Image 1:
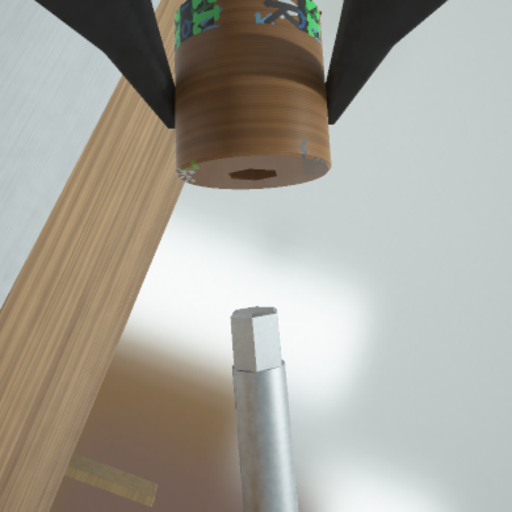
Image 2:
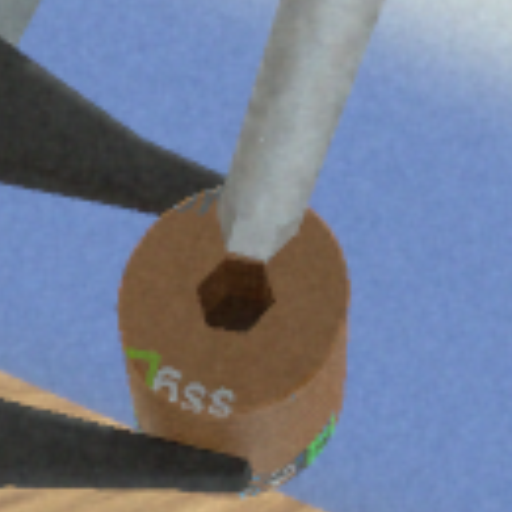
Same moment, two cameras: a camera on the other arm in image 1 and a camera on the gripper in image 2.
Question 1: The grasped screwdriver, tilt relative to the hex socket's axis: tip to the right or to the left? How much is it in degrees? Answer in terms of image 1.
left, 3°
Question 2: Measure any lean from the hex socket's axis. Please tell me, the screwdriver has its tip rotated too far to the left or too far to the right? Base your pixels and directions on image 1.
Too far to the left.
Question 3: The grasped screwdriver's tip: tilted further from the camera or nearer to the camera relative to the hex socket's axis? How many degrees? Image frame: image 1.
nearer, 9°
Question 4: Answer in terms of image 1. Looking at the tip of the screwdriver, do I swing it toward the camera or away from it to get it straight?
Away
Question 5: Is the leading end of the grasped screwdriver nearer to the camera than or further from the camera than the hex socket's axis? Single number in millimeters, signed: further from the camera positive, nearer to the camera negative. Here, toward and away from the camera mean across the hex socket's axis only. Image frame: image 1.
3.5
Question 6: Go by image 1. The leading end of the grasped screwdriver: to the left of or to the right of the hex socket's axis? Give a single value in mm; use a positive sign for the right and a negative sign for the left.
-0.8
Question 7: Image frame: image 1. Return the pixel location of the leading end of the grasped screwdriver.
x=253, y=309
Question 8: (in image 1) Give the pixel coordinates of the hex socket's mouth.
x=252, y=174
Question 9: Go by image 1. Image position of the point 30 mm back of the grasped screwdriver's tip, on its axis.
x=268, y=476
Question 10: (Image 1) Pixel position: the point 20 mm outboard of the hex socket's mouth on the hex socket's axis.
x=257, y=280
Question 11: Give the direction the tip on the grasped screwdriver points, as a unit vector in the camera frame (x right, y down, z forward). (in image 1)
[-0.09, -0.99, 0.10]
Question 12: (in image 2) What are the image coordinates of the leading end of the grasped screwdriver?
x=256, y=223
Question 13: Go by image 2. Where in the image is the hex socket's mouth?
x=235, y=295
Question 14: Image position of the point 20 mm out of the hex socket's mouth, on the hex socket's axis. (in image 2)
x=231, y=228
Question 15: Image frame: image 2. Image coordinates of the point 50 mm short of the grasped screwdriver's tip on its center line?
x=329, y=5
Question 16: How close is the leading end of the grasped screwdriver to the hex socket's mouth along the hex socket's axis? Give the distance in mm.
25.2 mm
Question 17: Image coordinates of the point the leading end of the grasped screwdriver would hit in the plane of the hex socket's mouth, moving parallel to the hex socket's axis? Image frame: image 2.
x=259, y=309
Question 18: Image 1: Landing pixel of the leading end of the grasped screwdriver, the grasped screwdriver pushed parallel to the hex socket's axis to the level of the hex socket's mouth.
x=248, y=178
